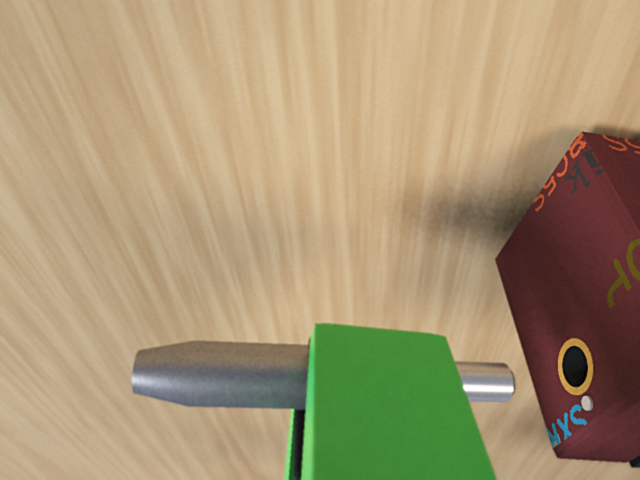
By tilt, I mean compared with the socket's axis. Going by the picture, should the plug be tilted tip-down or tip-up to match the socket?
tip-down

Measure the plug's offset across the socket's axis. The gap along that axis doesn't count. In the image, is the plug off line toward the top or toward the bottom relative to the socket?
Toward the bottom

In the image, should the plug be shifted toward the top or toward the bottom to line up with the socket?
Toward the top

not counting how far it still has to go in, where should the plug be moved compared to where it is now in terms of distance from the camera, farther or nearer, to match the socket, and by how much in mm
farther, 2.9 mm

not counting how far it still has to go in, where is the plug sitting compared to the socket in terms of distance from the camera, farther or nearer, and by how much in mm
nearer, 2.9 mm

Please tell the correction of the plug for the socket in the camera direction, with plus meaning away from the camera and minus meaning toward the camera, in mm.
+2.9 mm
